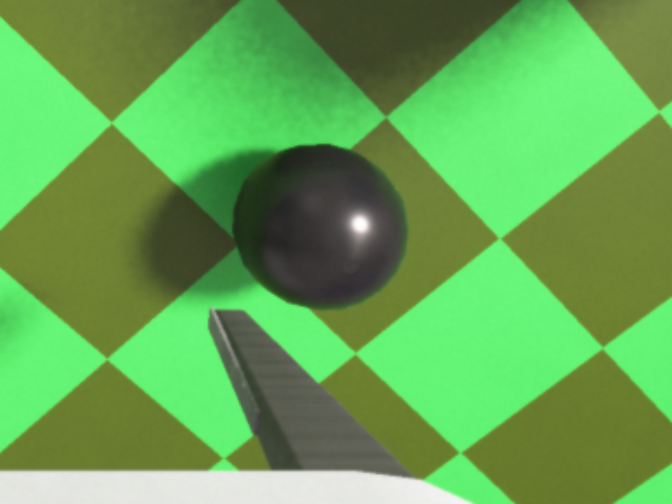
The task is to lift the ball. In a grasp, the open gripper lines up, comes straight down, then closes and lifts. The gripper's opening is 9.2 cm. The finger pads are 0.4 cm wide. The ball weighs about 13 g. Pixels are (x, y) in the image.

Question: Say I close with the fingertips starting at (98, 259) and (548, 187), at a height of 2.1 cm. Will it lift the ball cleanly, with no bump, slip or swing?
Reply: Yes.
